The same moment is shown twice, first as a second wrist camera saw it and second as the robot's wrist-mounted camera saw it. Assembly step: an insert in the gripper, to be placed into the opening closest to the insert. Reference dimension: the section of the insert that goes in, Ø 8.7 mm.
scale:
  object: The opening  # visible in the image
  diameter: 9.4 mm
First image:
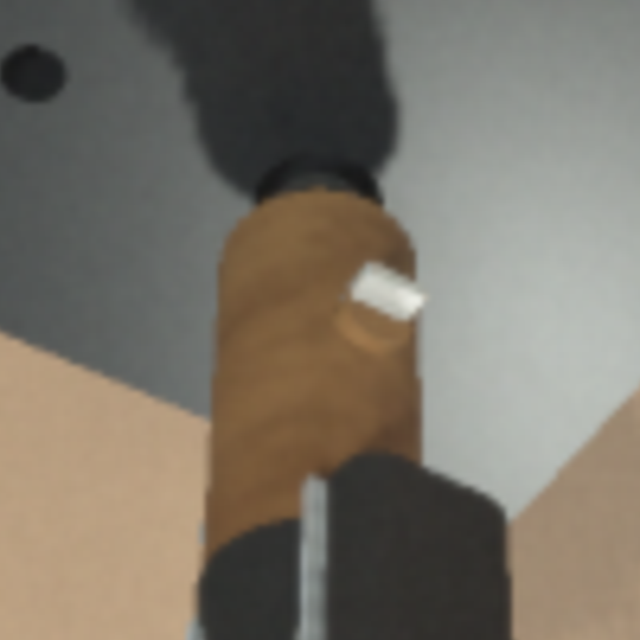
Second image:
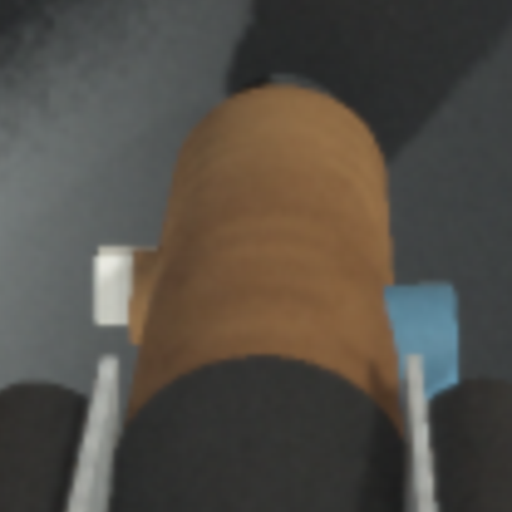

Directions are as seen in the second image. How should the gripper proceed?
It's lined up and straight, so slide it straight in.
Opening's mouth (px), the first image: (318, 206)
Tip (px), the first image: (318, 207)
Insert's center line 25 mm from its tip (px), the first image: (315, 445)
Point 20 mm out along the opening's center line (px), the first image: (315, 393)
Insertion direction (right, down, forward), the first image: [0.06, -0.75, 0.66]
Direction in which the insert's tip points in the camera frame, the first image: [0.06, -0.74, 0.67]
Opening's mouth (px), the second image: (282, 139)
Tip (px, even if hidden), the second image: (282, 140)
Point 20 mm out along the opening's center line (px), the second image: (274, 290)
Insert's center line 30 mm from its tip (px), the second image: (266, 392)
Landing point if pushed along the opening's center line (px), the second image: (282, 139)
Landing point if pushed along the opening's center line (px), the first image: (318, 206)
